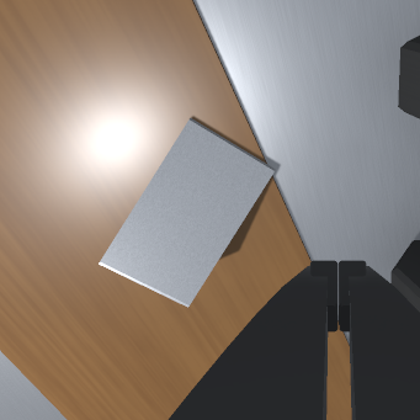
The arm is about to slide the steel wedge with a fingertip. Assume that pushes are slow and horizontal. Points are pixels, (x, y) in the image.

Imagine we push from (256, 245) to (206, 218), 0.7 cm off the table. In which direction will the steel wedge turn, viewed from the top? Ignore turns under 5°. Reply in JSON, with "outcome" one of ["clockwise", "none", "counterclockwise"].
{"outcome": "counterclockwise"}
